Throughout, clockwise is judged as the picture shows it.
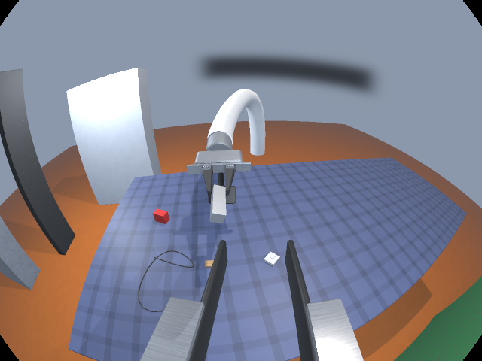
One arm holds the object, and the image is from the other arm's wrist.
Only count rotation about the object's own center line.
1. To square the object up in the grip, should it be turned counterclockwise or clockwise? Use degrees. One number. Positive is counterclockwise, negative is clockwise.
+17
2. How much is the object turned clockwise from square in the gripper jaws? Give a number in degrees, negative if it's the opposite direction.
+17
